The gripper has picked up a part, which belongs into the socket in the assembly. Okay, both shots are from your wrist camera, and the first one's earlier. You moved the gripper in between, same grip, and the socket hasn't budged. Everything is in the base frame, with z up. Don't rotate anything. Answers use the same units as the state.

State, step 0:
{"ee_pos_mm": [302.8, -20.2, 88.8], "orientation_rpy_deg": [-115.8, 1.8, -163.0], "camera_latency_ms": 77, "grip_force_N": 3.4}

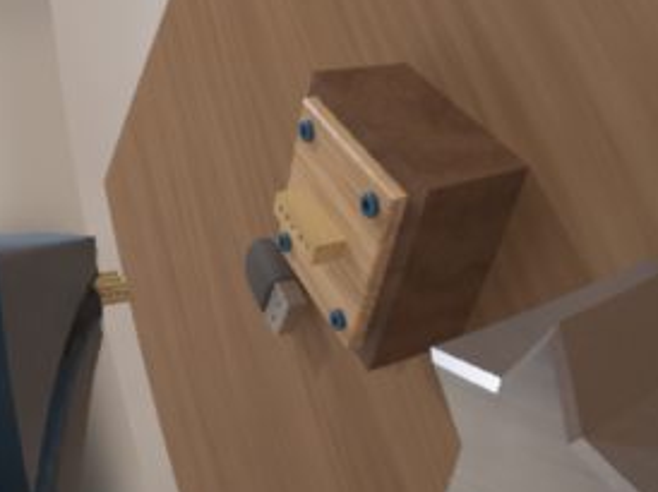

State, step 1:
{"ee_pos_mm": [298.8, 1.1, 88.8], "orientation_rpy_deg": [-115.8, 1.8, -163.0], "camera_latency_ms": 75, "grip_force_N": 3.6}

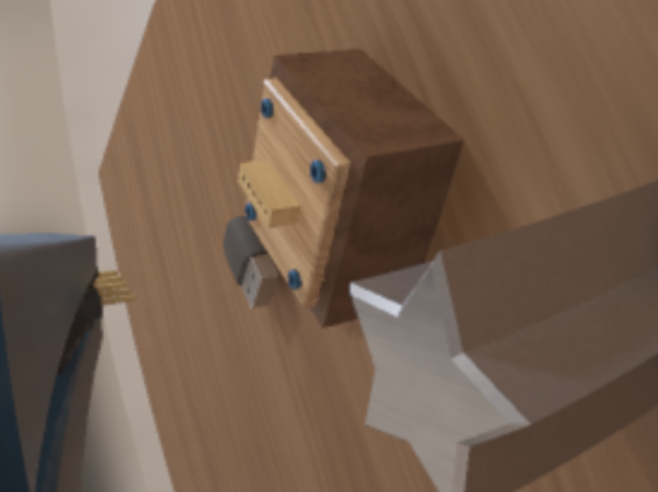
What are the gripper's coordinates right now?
[298.8, 1.1, 88.8]
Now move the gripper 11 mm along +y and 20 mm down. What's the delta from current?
[0.0, 11.0, -20.0]
